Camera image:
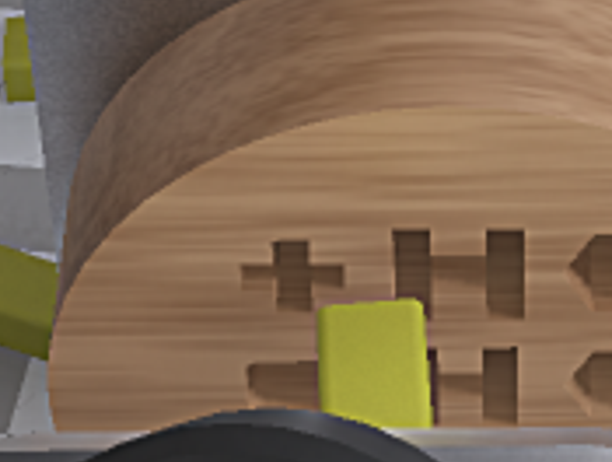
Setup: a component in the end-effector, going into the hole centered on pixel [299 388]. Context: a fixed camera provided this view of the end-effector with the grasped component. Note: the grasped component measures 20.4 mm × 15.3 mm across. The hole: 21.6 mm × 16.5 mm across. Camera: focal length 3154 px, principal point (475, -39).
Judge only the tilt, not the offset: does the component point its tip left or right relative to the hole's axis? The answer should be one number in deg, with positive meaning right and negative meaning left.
-3
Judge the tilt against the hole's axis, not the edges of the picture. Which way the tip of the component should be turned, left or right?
It should be turned to the right.
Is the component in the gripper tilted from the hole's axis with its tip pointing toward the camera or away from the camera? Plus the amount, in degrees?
0 degrees
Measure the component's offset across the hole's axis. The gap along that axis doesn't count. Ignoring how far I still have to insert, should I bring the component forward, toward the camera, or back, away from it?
I should bring it back.
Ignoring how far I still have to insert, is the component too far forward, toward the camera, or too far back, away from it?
It's too far forward.
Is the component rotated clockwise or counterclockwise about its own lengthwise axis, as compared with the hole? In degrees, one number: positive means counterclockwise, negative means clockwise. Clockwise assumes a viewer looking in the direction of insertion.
2
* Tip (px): (371, 330)
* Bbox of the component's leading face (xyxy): [314, 298, 427, 361]
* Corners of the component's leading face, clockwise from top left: (314, 306), (422, 298), (427, 352), (321, 361)
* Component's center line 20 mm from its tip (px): (376, 409)
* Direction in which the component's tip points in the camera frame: [-0.07, -0.65, 0.76]
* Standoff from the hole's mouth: 21.2 mm
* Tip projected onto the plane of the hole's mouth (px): (373, 249)
